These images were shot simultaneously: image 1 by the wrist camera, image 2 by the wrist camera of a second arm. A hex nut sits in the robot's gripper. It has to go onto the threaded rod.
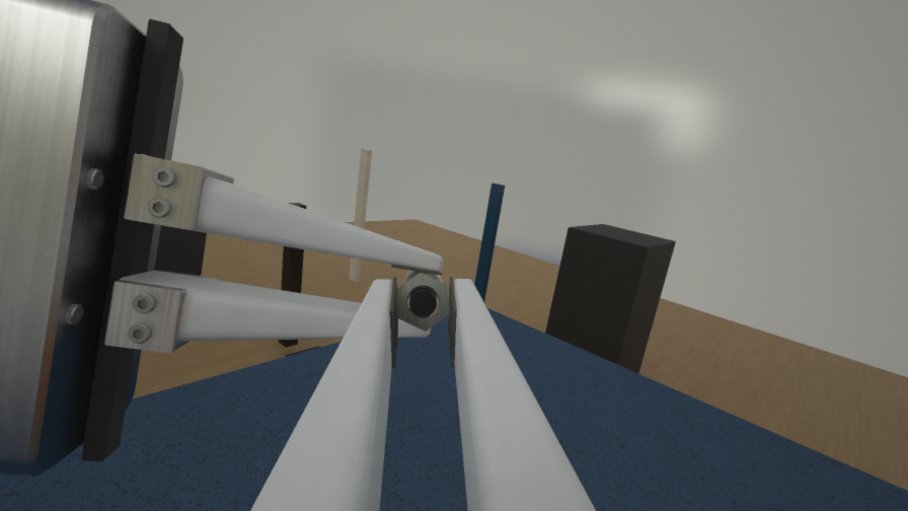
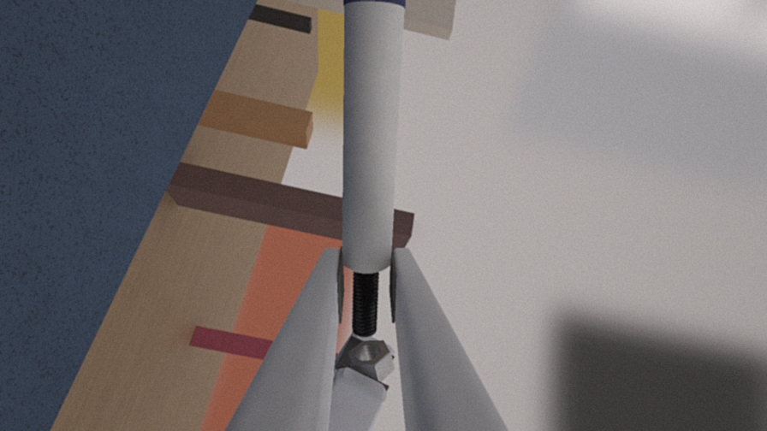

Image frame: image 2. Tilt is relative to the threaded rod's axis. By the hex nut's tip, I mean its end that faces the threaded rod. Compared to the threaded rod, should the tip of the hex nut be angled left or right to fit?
Right.

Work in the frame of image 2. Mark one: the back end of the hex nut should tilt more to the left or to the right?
left

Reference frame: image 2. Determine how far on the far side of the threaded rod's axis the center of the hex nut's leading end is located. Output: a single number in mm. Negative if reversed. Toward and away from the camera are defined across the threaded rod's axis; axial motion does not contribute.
-0.3

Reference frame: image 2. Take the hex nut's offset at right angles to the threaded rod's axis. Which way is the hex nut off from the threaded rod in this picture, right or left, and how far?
Right, 1.5 mm

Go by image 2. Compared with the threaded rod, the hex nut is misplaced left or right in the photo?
Right

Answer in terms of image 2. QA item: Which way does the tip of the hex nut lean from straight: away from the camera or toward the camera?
The tip leans 2.5° away from the camera.

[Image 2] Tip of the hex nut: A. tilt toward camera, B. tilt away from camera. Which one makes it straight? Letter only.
A

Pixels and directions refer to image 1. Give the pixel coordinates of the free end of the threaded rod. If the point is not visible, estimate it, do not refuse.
(423, 303)

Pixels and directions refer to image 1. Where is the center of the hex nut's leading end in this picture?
(423, 303)

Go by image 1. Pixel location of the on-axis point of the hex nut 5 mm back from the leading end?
(423, 302)

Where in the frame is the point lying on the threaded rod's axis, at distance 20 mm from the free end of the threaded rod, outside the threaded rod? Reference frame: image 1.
(423, 319)

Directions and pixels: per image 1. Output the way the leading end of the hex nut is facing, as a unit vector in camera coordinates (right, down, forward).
[-0.05, 0.16, 0.99]

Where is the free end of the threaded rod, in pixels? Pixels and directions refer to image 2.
(364, 330)

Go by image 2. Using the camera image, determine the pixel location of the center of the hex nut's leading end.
(368, 352)

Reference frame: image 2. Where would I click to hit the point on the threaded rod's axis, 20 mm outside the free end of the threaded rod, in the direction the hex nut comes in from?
(362, 382)

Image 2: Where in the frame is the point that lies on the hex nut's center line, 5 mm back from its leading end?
(371, 365)

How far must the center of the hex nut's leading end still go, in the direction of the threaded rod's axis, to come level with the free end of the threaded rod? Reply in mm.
7.9 mm

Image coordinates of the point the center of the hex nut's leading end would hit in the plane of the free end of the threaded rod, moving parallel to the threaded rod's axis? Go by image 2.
(369, 331)

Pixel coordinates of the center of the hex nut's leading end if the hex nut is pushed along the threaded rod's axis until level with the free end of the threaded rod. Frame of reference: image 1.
(423, 298)
